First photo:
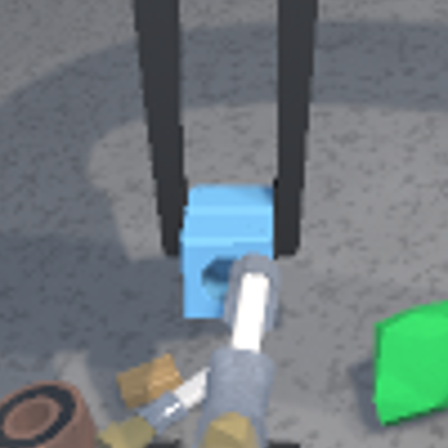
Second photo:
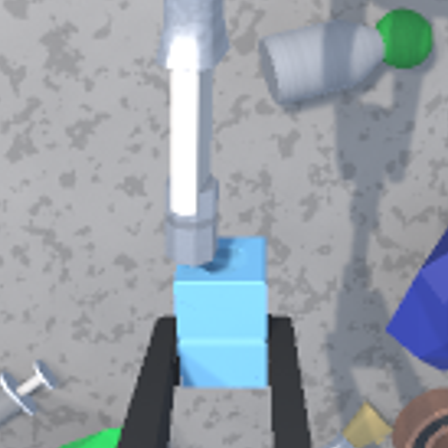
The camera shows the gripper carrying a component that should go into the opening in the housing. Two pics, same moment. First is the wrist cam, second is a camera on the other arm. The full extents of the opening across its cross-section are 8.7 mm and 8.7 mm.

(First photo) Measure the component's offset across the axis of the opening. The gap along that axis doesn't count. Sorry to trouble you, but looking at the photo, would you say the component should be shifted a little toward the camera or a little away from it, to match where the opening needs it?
away
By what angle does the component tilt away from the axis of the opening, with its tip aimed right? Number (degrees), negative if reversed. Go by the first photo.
3.0
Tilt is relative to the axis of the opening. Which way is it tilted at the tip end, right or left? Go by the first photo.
right
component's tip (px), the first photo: [255, 274]
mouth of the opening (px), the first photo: [227, 281]
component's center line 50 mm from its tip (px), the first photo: [229, 447]
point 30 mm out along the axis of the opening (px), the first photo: [219, 374]
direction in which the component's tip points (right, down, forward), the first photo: [0.00, -0.53, 0.85]
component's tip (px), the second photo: [191, 253]
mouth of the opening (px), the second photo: [221, 258]
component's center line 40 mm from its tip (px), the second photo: [193, 27]
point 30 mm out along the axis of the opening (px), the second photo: [216, 98]
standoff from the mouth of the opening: 2.8 mm
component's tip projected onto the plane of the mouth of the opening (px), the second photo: [192, 267]
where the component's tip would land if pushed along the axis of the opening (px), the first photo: [255, 266]
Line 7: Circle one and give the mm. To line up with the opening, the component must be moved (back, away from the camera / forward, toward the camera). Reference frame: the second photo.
Back, away from the camera, 2.4 mm
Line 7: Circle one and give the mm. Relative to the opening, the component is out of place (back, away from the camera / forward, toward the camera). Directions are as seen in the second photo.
Forward, toward the camera, 2.4 mm
